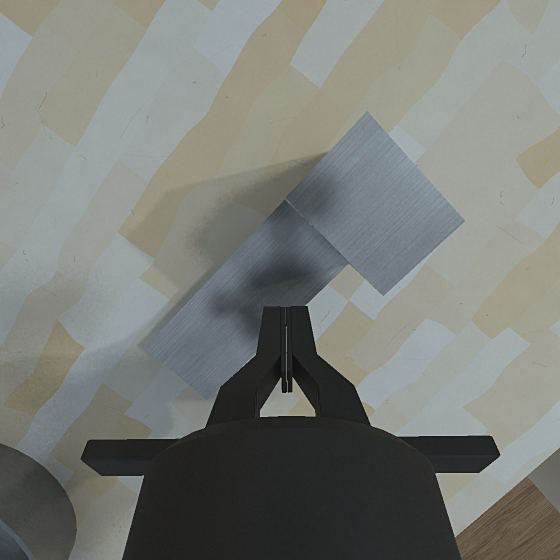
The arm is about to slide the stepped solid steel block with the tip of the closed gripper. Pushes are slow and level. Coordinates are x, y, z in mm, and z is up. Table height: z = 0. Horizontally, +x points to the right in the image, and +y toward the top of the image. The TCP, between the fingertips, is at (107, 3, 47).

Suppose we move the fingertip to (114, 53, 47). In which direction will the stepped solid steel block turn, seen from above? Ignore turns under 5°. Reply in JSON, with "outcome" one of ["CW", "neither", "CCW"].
{"outcome": "neither"}
